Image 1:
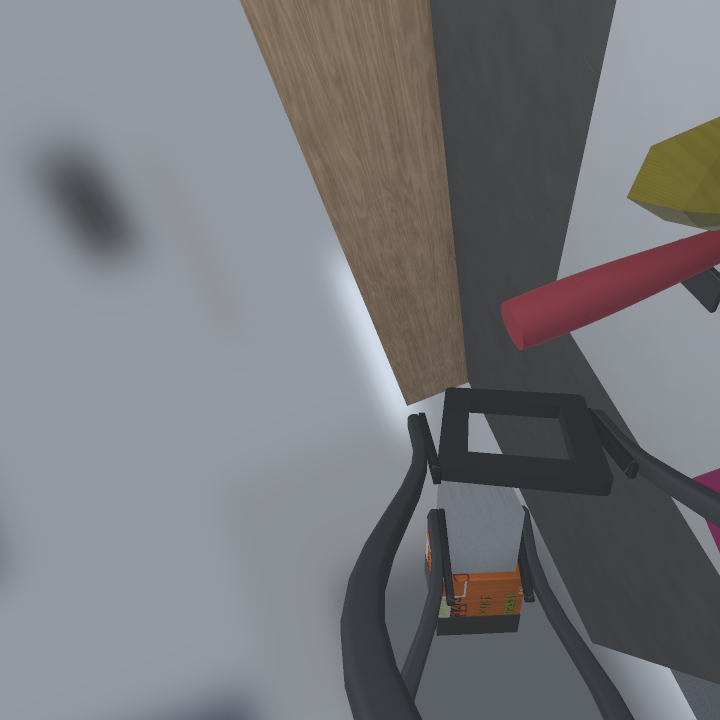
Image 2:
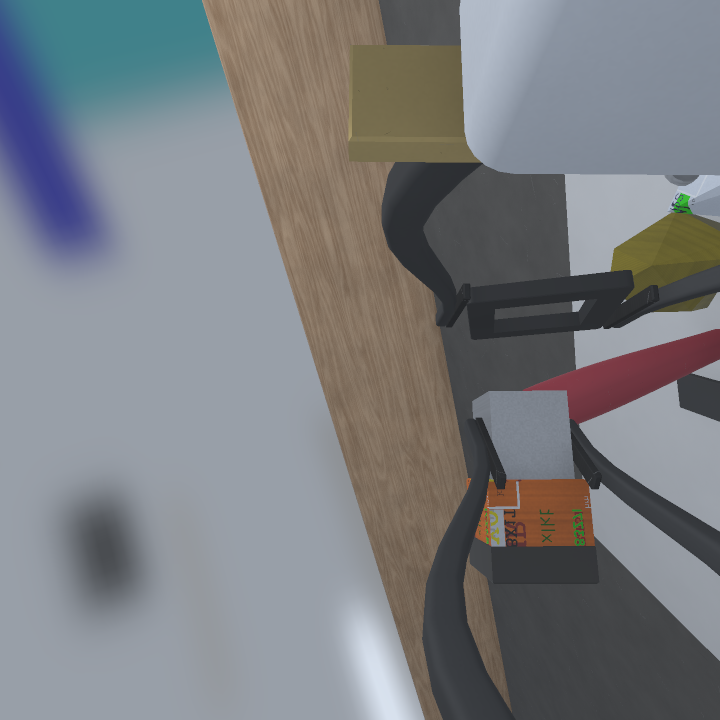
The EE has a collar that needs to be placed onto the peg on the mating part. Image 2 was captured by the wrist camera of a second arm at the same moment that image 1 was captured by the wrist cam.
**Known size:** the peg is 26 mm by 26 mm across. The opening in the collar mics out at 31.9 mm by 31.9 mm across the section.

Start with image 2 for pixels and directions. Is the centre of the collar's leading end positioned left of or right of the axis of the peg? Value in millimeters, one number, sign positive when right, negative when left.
10.2
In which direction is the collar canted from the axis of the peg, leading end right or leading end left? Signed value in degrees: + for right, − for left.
1
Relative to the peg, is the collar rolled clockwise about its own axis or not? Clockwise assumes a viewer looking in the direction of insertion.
Yes
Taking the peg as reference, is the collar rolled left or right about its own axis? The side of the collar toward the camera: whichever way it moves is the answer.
Left
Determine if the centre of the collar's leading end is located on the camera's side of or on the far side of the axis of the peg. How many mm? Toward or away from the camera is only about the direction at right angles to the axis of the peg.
4.4 mm to the camera's side
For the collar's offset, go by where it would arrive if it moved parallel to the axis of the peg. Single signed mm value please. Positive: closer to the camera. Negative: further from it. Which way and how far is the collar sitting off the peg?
4.4
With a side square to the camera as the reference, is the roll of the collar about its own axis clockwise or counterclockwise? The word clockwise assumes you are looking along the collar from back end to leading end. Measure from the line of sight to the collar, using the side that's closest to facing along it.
Counterclockwise
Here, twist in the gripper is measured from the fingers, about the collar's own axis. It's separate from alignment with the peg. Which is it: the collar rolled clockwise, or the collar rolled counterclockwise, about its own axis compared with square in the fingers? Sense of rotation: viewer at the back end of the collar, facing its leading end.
Clockwise
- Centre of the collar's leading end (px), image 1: [515, 440]
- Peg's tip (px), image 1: [479, 489]
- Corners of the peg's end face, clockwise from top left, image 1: [438, 469], [503, 467], [525, 512], [452, 515]
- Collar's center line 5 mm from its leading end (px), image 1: [516, 428]
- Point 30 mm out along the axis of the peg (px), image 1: [486, 422]
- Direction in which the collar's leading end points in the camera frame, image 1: [0.05, 0.90, 0.44]
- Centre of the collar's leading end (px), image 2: [540, 317]
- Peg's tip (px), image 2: [516, 396]
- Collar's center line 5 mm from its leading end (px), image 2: [538, 304]
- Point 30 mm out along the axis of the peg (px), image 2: [510, 316]
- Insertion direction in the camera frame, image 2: [0.00, 0.98, -0.21]
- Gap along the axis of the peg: 27.3 mm
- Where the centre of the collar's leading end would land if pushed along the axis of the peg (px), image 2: [546, 393]
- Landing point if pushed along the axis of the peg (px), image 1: [507, 502]
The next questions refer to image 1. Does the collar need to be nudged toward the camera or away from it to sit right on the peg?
Away from it
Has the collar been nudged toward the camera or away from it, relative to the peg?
Toward it
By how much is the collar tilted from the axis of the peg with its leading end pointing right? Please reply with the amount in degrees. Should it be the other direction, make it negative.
1
